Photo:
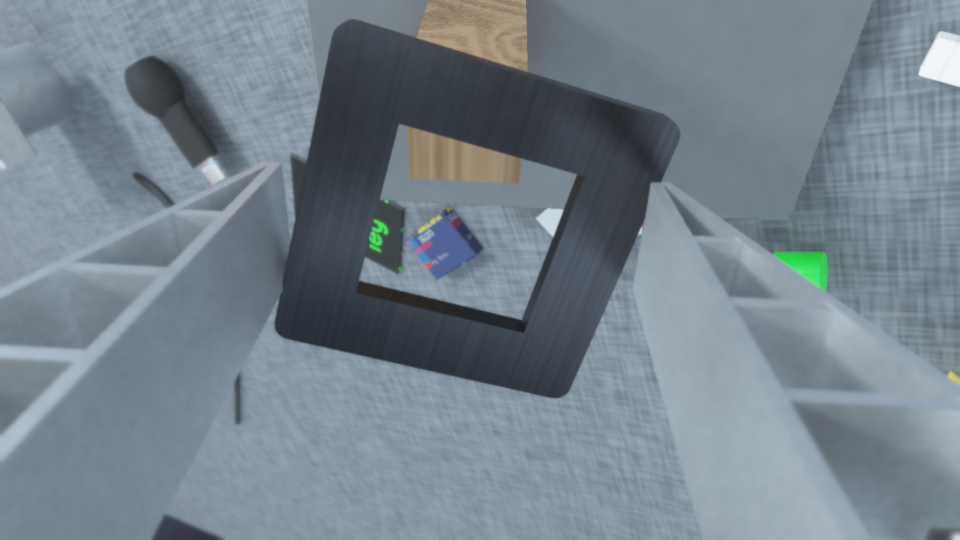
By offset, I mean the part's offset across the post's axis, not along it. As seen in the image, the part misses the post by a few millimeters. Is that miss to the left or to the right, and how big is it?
To the right, 1.8 mm

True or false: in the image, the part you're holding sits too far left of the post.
False

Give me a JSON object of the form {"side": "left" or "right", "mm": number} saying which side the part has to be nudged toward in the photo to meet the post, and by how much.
{"side": "left", "mm": 1.8}

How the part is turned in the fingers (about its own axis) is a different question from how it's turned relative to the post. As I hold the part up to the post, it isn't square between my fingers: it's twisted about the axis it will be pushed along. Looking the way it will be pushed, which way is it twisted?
Clockwise

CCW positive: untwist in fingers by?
+15°

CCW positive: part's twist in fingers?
-15°

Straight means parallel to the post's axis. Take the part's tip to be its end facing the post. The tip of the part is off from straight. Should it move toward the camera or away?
toward

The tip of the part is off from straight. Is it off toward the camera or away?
away

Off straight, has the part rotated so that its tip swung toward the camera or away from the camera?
Away from the camera

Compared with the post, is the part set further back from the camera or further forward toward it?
Further back

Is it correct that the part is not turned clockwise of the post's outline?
No

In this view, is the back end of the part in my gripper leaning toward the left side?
No

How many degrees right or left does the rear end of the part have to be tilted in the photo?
4° left.

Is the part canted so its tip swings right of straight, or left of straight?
Left
